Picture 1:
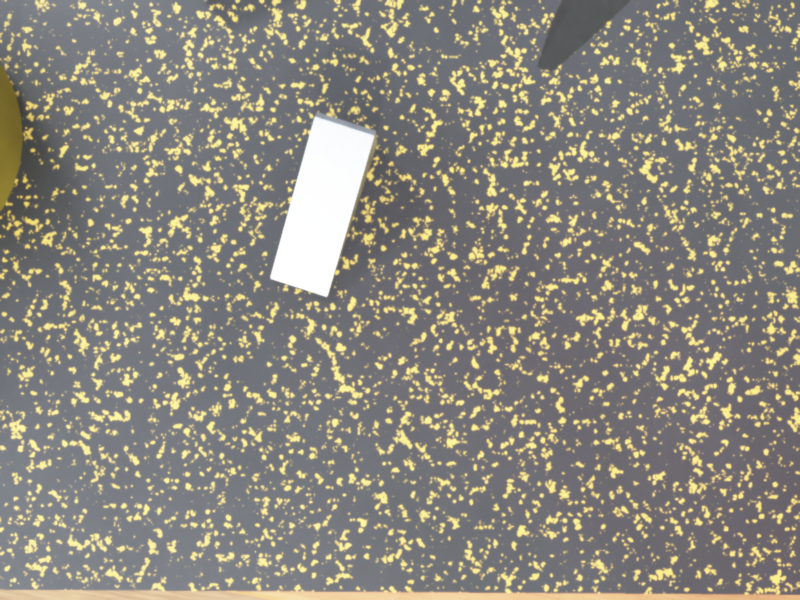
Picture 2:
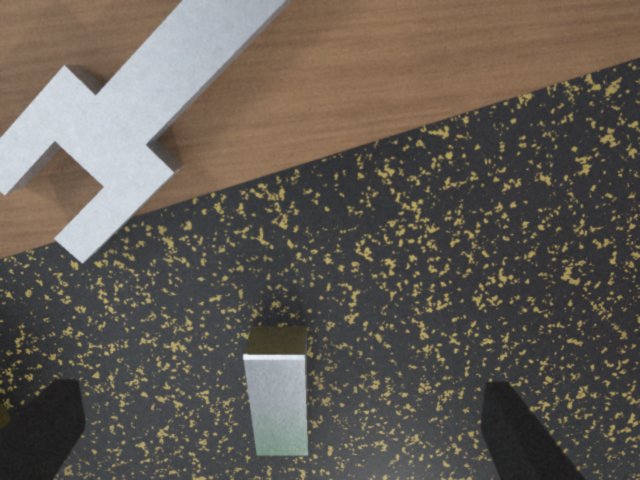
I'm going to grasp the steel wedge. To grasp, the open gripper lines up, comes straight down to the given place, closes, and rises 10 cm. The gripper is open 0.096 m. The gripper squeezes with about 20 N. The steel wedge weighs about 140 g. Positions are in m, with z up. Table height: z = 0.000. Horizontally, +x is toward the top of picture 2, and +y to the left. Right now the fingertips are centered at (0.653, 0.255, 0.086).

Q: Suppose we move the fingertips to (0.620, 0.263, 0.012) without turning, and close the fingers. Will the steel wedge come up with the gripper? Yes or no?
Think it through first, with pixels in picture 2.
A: Open fingertips: (158, 356) and (400, 357)
Their height above the table: 0.012 m
Way in: clear.
The fingers overlap it by 0.010 m from their tips.
Width at the pads: 0.022 m
Once gripped, the pads press on it head-on.
Weight: about 140 g
Center of mass: (279, 385), 0.016 m horizontally from the middle of where it's gripped
The pads can hold that.
Answer: Yes

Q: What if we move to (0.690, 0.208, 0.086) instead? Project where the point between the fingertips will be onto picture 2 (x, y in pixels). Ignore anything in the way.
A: (498, 259)

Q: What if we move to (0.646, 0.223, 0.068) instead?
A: (403, 385)
